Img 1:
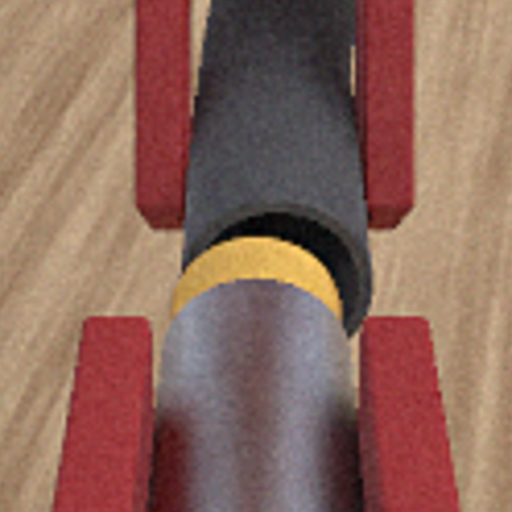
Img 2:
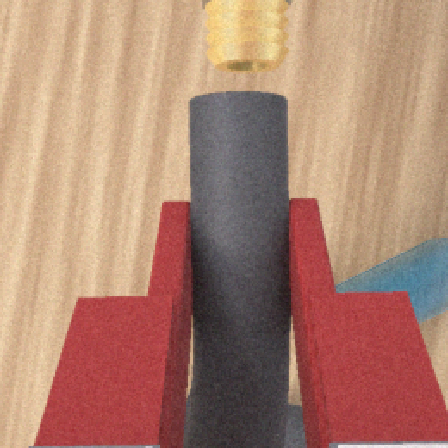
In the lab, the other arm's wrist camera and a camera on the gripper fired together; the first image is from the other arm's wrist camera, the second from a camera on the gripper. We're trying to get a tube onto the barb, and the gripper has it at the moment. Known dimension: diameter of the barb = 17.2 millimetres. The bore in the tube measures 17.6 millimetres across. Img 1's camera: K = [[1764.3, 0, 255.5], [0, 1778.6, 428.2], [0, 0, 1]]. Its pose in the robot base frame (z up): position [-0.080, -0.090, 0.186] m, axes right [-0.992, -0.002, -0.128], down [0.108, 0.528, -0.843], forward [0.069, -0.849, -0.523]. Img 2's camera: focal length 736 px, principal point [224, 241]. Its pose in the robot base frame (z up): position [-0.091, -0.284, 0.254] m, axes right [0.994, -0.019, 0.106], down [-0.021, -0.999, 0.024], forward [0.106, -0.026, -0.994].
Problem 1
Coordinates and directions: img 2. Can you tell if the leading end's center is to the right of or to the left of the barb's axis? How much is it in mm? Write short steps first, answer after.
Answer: Leading end at [237, 100], barb at [247, 66]
Gap along the axis ≈ 6.6 mm
Pushed straight on, it lands at [237, 68]
Its miss has a component of 10.8 px to the left
Scale that way ≈ 4.82 px/mm
Offset = 10.8 / 4.82 = 2.2 mm
So: Left, 2.2 mm
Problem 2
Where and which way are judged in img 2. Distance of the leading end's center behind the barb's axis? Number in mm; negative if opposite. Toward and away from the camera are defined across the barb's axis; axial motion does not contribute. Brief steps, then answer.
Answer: Img 2: leading end at [237, 100], barb at [247, 66]
Img 1: leading end at [276, 287], barb at [256, 300]
Let g be the gap along the axis, d the offset away from img 2's camera, and s the offset to the right in img 2
s ≈ -2.2 mm
In img 2 it looks 6.9 mm out along the axis: 0.98 g + 0.22 d = 6.9
In img 1 it looks 1.3 mm out along the axis: 0.48 g - 0.88 d + 0.01 s = 1.3
Solving: g = 6.6 mm, d = 2.1 mm
So: 2.1
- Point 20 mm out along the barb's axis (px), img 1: [256, 215]
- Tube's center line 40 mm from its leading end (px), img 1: [273, 136]
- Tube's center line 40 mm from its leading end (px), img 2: [241, 291]
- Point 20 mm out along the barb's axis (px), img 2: [249, 163]
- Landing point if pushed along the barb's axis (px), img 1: [277, 318]
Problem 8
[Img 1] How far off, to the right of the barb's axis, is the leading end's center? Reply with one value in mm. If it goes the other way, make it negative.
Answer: 2.2
